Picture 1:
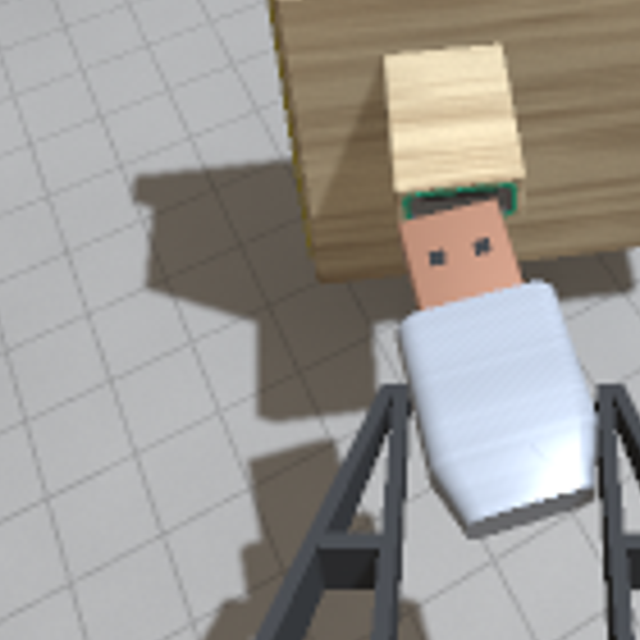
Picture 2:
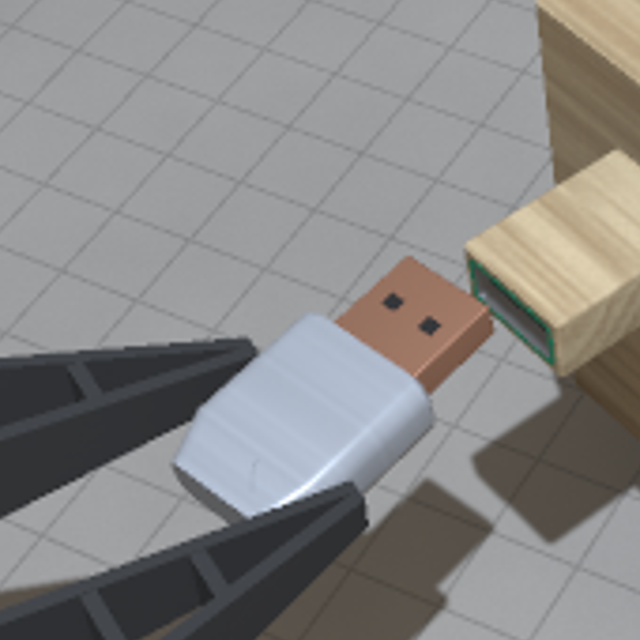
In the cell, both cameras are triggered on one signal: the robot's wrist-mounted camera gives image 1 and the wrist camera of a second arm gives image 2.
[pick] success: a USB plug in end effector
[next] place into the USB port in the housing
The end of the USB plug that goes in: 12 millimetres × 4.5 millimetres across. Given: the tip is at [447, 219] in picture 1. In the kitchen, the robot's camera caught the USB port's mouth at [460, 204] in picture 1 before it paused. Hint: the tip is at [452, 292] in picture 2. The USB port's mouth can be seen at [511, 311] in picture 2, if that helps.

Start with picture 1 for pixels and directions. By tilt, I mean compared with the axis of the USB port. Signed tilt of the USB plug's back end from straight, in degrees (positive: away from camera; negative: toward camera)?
+5.3°
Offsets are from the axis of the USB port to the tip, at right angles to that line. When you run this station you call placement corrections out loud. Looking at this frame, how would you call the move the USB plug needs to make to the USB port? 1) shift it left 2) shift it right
2
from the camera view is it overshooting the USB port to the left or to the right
to the left
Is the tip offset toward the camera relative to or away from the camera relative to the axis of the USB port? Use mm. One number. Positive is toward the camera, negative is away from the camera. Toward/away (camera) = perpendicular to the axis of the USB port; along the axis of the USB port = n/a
5.7
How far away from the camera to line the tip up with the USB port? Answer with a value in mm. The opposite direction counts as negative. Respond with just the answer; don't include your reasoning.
5.7
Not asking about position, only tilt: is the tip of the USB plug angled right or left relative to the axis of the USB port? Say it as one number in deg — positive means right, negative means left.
-8.3
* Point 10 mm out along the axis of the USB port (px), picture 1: [470, 275]
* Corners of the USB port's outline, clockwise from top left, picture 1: [409, 197], [511, 186], [511, 211], [410, 222]
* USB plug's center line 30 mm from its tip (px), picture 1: [521, 474]
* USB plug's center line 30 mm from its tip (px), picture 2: [248, 482]
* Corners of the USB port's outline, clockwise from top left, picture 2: [473, 263], [546, 328], [550, 360], [478, 295]
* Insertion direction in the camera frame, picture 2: [0.74, -0.54, 0.39]
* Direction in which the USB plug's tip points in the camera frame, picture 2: [0.63, -0.67, 0.39]
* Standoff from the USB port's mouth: 5.7 mm
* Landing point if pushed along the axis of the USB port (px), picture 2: [494, 266]
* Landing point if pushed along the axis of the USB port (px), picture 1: [443, 179]
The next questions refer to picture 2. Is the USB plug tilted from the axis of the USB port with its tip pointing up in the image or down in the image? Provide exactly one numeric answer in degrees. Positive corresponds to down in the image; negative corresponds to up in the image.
-9.7
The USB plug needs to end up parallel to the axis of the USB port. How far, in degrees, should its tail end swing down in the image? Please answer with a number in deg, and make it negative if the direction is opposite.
-9.7
